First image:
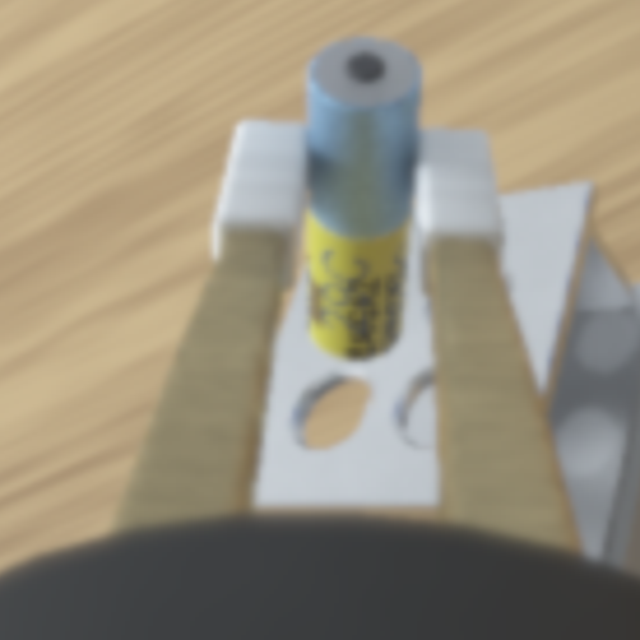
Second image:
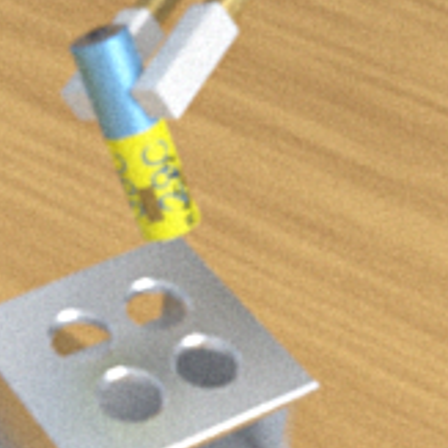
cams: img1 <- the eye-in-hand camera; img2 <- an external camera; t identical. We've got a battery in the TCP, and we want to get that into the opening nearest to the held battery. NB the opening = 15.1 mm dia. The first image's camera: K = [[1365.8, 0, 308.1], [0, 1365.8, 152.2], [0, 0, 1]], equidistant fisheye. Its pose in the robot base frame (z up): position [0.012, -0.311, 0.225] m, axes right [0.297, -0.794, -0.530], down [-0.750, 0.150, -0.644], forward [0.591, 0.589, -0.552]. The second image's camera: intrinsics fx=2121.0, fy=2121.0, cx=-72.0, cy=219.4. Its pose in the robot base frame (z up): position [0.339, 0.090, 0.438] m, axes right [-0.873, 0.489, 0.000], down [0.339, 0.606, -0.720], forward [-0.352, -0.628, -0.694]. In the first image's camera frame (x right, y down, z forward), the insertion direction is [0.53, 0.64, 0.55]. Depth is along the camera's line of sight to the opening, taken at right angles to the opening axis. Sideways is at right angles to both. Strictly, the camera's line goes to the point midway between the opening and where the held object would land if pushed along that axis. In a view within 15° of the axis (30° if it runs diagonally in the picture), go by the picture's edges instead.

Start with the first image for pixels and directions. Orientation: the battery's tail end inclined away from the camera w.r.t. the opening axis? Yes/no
no

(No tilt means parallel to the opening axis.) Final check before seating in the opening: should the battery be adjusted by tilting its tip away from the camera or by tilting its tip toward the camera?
It should be adjusted by tilting its tip 19.6° toward the camera.

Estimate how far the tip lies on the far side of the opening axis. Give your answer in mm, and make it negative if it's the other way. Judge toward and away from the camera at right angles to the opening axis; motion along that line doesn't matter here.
-1

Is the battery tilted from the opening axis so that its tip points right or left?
left

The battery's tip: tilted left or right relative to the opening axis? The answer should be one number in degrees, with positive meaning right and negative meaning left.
-26.1

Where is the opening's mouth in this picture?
(437, 402)

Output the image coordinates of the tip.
(355, 325)

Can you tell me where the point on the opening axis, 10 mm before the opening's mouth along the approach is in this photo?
(407, 369)

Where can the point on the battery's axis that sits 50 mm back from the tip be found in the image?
(365, 71)

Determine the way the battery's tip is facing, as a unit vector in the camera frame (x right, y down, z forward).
[0.00, 0.72, 0.69]

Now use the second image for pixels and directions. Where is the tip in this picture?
(171, 228)

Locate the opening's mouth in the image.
(156, 304)

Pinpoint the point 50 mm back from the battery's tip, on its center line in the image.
(98, 35)

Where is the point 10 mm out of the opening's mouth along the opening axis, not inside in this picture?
(159, 275)

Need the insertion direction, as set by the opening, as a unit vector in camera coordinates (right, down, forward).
[0.00, 0.72, 0.69]

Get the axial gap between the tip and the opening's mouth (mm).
25 mm

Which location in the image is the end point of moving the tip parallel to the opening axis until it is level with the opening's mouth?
(163, 302)

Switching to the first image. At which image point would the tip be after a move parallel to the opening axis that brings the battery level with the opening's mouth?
(434, 412)

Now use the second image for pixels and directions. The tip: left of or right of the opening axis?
right
